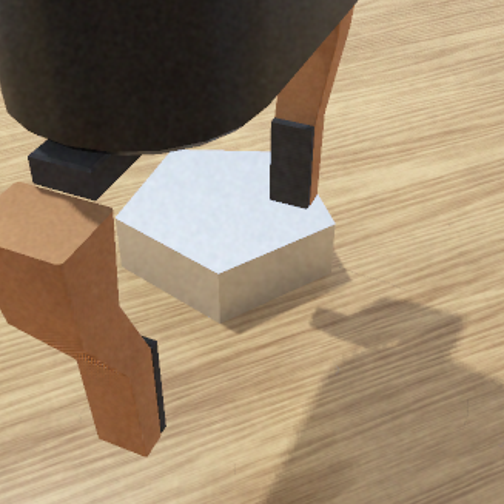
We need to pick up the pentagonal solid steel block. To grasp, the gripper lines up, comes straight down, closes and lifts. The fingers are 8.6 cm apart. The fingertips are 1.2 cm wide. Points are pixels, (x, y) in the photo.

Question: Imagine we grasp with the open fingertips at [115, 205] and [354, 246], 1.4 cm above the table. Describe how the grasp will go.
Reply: It's held firmly, and lifts cleanly.
